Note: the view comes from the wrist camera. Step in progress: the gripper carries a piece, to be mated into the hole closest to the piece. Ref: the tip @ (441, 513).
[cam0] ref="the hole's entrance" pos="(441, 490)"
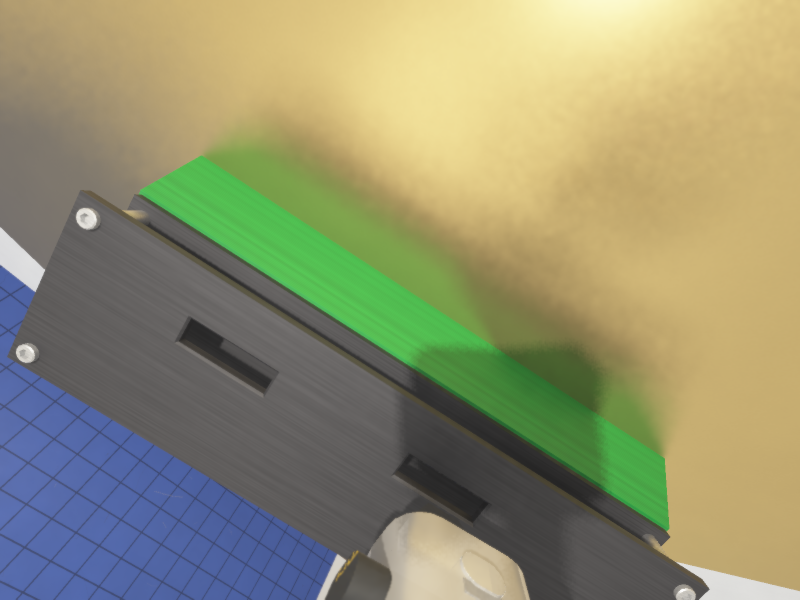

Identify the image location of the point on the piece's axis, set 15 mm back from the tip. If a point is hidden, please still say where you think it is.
(443, 556)
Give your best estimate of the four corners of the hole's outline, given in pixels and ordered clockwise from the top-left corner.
(409, 455), (488, 505), (472, 524), (393, 476)
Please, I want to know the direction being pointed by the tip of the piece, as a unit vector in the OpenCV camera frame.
[0.05, -0.22, 0.97]
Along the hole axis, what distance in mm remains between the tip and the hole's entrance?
3.0 mm
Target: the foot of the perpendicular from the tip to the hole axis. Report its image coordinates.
(441, 497)
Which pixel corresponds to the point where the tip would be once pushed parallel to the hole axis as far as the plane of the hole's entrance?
(441, 506)
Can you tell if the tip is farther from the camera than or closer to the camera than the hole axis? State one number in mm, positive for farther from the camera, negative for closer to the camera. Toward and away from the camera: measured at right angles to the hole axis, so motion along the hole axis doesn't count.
5.5
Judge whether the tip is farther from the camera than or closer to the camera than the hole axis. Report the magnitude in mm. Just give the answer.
5.5 mm farther
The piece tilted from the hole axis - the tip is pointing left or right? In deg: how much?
1° left
